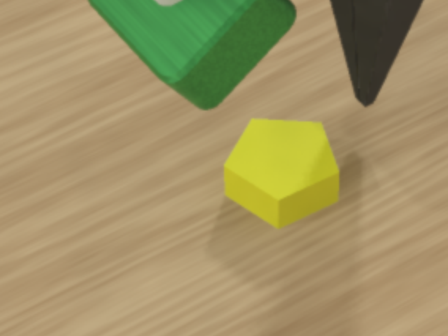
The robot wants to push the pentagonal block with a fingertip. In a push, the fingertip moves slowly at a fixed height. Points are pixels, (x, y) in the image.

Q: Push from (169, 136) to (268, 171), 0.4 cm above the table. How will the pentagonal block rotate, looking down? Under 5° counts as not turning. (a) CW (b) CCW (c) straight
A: c
